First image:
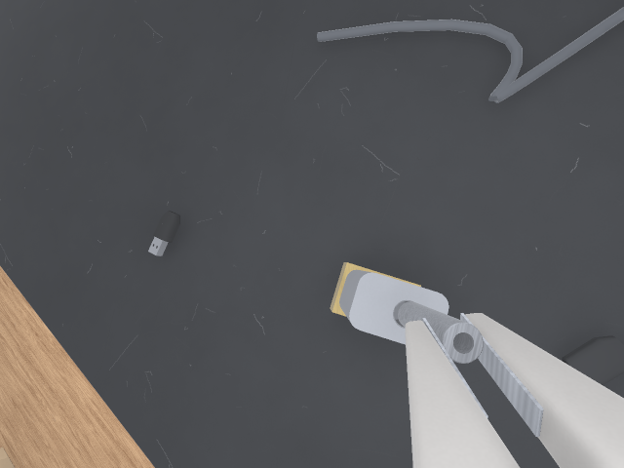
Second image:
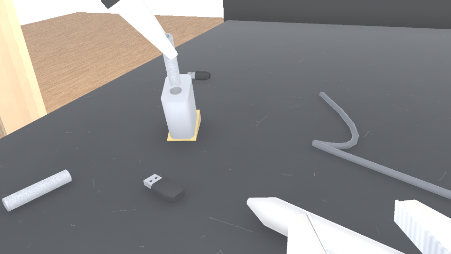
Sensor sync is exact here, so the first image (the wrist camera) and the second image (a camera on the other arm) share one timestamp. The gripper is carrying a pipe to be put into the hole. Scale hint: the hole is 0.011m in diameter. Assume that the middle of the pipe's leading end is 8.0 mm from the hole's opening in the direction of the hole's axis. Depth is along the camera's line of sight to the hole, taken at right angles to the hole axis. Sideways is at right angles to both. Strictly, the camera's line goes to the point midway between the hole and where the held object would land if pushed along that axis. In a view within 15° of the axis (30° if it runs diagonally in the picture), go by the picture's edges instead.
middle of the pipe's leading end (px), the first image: (411, 315)
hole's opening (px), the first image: (407, 314)
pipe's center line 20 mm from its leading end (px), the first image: (427, 323)
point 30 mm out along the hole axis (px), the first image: (431, 327)
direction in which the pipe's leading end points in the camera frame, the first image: [-0.01, 0.08, 1.00]
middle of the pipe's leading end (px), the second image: (175, 83)
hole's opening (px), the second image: (175, 90)
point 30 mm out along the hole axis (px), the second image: (170, 64)
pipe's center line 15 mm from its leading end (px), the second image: (172, 69)
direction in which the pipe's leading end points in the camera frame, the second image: [0.05, 0.68, 0.73]
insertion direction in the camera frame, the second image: [0.05, 0.68, 0.73]
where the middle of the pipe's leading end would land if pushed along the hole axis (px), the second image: (176, 89)
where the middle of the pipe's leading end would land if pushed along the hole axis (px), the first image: (405, 312)

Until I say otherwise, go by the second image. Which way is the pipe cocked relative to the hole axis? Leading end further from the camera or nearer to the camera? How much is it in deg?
0°

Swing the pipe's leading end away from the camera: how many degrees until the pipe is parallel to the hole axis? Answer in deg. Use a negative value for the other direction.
0

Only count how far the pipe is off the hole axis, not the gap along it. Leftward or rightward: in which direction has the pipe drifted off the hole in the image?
Rightward

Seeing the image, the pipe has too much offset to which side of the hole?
The right
